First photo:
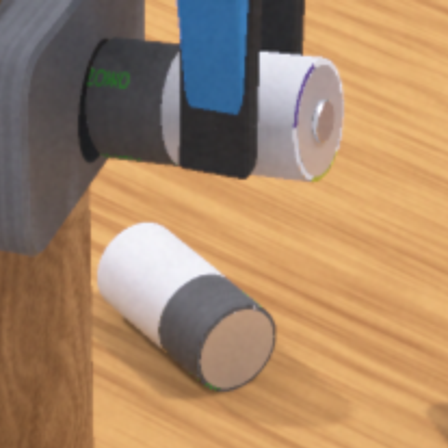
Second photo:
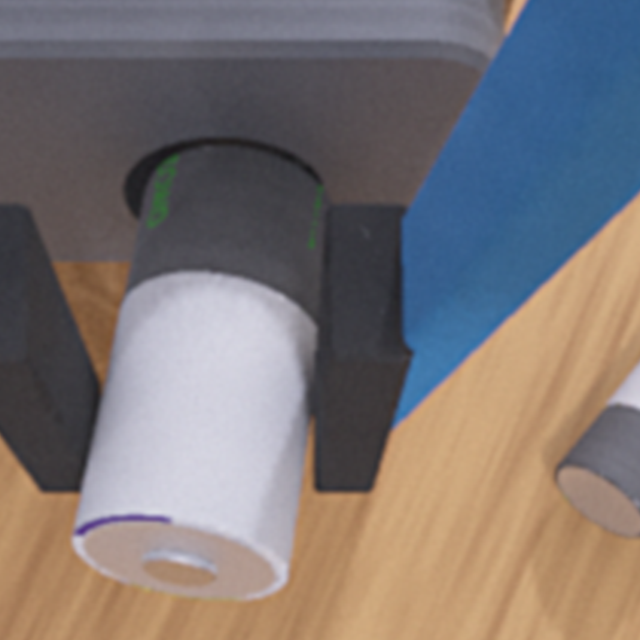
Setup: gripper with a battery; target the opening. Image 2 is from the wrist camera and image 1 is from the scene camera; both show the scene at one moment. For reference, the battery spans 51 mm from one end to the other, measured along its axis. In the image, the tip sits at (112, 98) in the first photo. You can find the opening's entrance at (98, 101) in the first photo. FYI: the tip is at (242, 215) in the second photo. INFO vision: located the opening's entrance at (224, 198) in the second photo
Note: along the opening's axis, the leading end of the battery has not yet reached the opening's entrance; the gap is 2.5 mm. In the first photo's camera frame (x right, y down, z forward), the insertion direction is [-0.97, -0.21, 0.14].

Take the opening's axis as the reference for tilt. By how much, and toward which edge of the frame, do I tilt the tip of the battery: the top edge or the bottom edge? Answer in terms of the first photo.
3° toward the top edge
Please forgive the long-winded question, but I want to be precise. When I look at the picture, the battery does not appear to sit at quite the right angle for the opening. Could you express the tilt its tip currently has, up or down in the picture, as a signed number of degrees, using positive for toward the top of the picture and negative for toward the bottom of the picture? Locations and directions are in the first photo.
-3°
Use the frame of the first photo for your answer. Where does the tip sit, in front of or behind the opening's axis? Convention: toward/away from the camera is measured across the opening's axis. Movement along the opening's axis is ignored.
Behind
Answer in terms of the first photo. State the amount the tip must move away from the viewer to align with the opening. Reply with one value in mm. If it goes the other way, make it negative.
-2.1
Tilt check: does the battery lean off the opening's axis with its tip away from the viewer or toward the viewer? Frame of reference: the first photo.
Away
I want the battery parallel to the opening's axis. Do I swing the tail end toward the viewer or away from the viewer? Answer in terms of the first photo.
Away
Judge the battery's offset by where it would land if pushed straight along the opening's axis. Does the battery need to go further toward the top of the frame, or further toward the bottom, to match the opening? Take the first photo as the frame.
Further toward the bottom
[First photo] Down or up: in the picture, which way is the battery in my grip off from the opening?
up
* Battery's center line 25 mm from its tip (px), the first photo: (215, 109)
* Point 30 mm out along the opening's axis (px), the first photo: (229, 124)
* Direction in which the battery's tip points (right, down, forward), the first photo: [-0.92, -0.18, 0.34]
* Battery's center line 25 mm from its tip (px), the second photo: (212, 380)
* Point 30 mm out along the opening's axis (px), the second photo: (223, 413)
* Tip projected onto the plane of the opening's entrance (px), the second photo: (242, 198)
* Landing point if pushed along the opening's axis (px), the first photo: (101, 96)
